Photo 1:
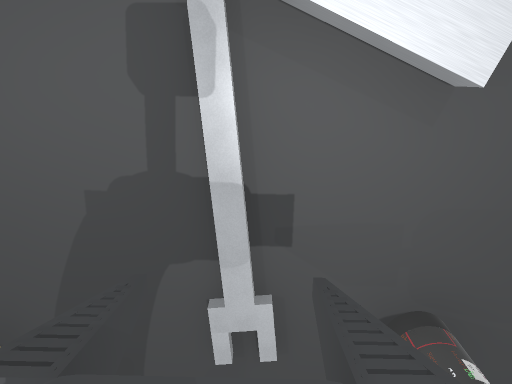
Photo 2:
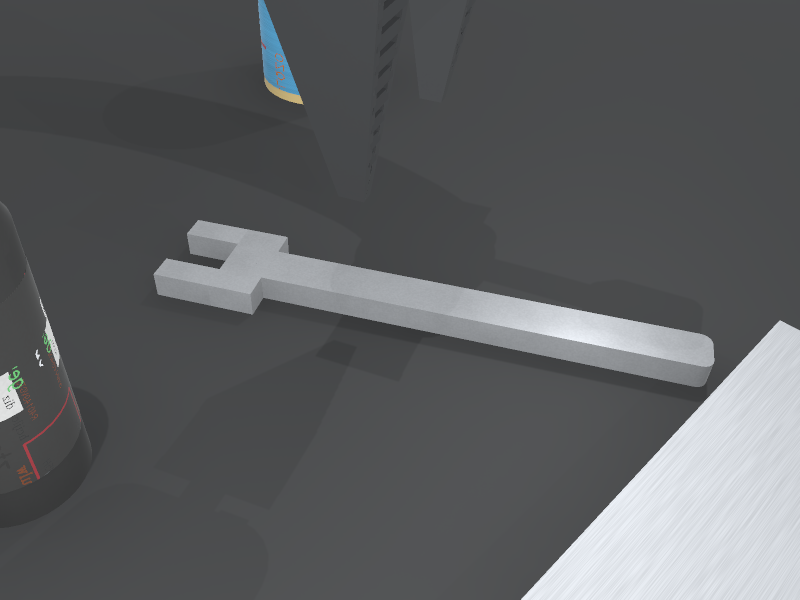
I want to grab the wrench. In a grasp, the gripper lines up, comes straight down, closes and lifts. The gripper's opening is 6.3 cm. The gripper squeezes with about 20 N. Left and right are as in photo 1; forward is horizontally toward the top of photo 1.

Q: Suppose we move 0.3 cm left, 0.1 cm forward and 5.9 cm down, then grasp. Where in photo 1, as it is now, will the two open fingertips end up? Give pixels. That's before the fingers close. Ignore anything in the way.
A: [172, 225] and [292, 227]

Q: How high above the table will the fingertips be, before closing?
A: 1.5 cm

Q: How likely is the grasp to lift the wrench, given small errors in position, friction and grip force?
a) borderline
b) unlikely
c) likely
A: b

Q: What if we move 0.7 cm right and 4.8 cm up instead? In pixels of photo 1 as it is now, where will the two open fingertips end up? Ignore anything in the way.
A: [123, 375] and [363, 380]

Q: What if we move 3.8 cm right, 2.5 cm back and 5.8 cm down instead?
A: [250, 270] and [367, 272]

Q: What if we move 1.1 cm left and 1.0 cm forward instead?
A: [117, 258] and [285, 262]

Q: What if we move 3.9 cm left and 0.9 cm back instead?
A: [48, 304] and [210, 307]

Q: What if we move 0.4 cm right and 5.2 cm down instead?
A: [183, 232] and [307, 234]

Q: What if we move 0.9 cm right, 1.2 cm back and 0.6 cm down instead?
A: [175, 302] and [331, 306]

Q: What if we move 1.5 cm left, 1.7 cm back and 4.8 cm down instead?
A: [147, 265] and [270, 268]

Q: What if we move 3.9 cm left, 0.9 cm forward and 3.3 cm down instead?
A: [82, 229] and [219, 232]
